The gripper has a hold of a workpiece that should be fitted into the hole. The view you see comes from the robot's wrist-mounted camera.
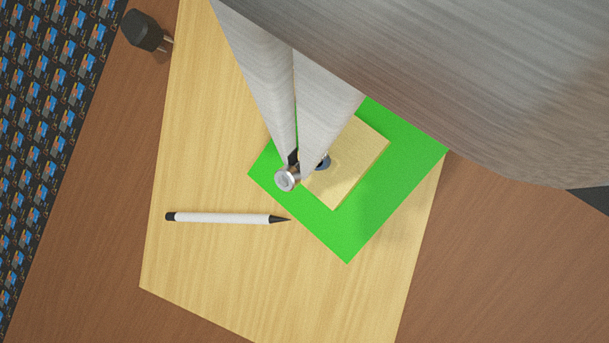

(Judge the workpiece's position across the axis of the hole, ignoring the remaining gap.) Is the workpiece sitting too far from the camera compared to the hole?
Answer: No
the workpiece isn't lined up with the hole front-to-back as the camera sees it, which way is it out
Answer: forward, toward the camera
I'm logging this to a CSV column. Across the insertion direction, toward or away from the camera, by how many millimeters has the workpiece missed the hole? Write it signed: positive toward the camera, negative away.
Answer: 12.7
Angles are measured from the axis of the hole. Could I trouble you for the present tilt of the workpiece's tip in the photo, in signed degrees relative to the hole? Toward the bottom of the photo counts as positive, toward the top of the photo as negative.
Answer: -21°
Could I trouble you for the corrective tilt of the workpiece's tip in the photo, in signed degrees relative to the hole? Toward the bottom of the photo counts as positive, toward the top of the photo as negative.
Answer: +21°
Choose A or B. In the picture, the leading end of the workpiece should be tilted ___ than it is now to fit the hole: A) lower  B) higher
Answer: A
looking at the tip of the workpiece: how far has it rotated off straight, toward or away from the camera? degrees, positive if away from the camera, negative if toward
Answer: -16°
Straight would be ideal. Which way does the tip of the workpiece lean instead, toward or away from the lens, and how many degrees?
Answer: Toward the lens, 16°
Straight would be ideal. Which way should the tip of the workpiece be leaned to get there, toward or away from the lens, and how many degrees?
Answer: Away from the lens, 16°
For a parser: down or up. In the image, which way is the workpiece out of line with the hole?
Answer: up
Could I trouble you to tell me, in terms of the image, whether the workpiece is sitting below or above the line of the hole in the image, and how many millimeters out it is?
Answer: Above, 5.9 mm
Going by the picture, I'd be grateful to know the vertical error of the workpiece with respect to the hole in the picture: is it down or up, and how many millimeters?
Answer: Up, 5.9 mm
